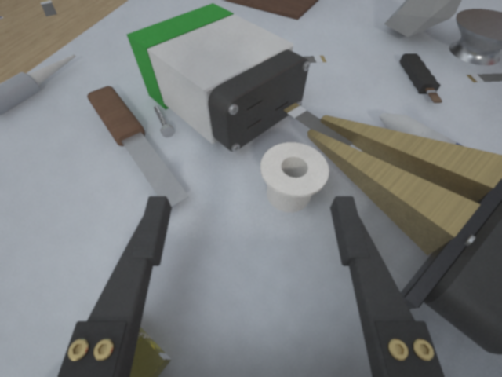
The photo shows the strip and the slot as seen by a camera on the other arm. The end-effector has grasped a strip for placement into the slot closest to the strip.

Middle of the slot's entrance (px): [281, 106]
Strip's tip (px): [289, 106]
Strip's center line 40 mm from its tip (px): [337, 139]
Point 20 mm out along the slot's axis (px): [304, 120]
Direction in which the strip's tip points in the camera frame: [-0.67, -0.62, 0.41]

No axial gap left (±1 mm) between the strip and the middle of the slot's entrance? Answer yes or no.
No
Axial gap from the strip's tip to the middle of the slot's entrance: 0.007 m
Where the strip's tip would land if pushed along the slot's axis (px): [281, 101]
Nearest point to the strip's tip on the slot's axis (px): [289, 111]

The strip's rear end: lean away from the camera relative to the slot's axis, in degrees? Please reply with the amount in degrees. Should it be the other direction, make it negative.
-1

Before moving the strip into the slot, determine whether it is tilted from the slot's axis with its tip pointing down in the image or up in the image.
Up

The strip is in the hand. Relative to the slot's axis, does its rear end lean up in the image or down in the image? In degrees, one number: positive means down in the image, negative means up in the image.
2

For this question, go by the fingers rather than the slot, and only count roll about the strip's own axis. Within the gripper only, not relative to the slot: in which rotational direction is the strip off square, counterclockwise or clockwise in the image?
Clockwise

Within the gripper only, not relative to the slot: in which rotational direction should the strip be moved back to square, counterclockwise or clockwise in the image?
Counterclockwise

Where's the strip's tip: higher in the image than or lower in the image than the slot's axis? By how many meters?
Higher, 0.002 m

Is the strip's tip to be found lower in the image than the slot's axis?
No

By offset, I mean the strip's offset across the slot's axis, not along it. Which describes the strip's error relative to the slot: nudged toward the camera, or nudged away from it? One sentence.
It's nudged toward the camera.

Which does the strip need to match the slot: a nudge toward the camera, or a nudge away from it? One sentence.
It needs a nudge away from the camera.
